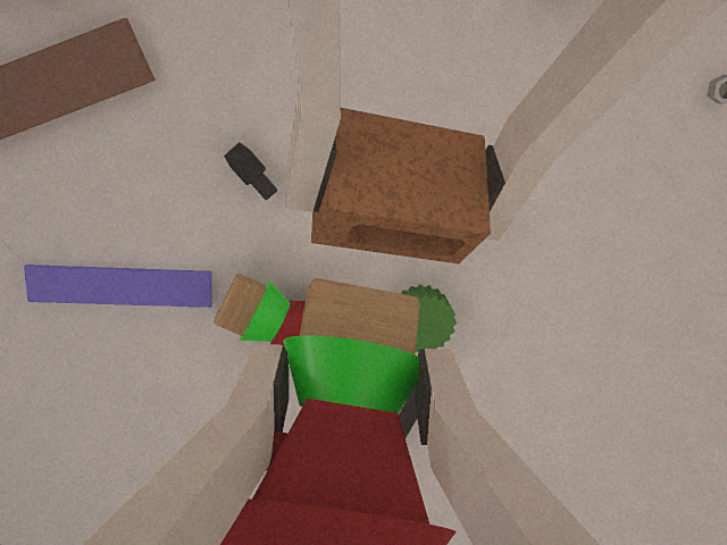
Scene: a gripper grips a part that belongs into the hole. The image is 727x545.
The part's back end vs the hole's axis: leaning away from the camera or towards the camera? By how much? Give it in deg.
Towards, 0.7 degrees
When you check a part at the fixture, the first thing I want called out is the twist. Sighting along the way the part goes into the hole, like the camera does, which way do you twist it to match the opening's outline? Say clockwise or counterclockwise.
clockwise
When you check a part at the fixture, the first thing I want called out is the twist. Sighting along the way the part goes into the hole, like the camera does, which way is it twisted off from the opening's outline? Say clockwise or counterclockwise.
counterclockwise
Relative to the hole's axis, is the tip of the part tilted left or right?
Right
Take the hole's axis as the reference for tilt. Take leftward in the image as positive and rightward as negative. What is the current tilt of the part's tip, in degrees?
-6.0°
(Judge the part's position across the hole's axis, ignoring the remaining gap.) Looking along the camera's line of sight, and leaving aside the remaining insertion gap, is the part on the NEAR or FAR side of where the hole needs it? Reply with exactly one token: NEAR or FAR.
FAR
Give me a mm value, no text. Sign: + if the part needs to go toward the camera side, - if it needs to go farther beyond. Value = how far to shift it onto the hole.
7.5
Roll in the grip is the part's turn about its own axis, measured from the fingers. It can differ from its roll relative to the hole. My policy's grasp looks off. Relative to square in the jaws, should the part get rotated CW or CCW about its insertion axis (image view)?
CCW
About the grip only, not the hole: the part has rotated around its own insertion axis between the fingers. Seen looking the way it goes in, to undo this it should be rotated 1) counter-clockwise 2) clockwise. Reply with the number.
1
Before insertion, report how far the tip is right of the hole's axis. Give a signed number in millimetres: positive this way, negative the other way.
-10.9
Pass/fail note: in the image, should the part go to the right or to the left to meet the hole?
To the right
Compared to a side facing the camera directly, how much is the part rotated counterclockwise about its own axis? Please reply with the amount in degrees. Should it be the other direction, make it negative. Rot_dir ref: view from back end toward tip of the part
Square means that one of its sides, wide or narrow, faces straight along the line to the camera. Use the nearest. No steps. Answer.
-8.0
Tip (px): (363, 293)
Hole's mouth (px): (405, 241)
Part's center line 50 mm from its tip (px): (337, 487)
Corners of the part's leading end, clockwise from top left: (313, 277), (418, 297), (410, 308), (310, 289)
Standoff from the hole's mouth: 11.8 mm
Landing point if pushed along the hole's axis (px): (364, 253)
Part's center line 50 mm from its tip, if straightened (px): (360, 489)
